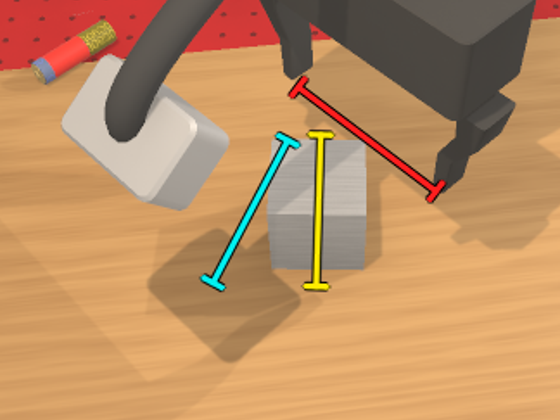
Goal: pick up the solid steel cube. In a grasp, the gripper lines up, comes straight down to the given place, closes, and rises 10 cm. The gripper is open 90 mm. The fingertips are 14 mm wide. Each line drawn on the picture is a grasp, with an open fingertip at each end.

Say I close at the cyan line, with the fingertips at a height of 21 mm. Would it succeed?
No
